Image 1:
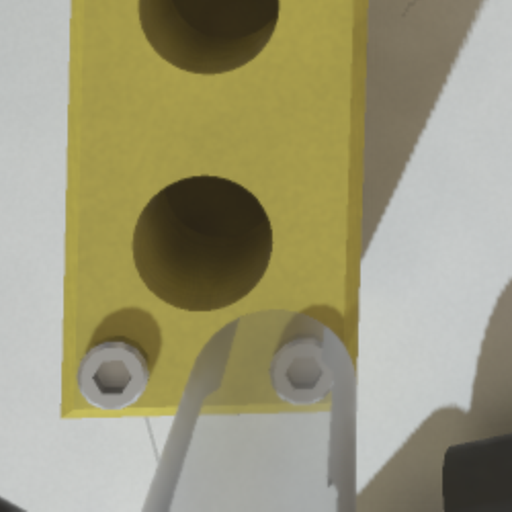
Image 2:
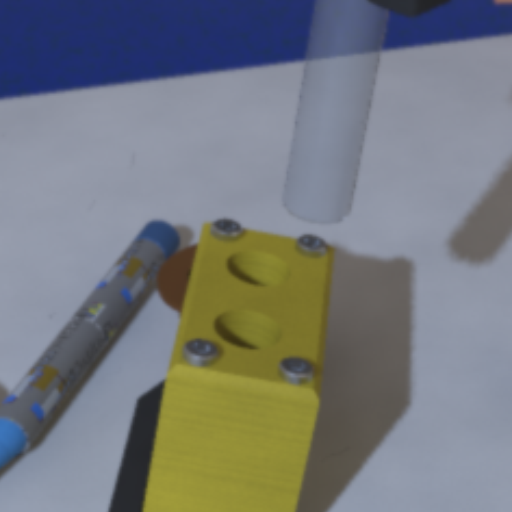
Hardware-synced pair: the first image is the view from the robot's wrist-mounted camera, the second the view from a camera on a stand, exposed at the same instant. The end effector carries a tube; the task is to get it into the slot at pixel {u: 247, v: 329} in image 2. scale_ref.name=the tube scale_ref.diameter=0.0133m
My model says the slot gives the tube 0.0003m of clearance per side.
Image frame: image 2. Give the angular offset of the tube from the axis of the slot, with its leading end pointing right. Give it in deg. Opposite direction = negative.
+1
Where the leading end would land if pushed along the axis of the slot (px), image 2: (287, 344)
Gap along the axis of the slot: 31.5 mm
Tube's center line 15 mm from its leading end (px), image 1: (259, 465)
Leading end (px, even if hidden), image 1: (273, 388)
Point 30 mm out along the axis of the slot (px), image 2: (273, 200)
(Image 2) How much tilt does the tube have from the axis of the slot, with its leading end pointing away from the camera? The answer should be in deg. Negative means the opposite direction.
-1
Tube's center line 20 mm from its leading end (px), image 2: (332, 115)
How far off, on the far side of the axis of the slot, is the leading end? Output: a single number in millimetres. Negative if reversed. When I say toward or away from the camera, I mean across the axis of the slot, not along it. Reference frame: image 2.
-2.8
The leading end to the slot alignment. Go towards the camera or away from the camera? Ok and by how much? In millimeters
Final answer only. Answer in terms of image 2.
Away, 2.8 mm
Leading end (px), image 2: (315, 209)
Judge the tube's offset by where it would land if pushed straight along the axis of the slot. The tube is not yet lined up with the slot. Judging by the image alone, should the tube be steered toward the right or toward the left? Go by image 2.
Toward the left
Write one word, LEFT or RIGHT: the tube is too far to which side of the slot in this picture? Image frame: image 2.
RIGHT
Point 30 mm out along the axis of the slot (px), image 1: (169, 346)
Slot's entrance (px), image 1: (203, 243)
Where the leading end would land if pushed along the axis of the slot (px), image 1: (285, 271)
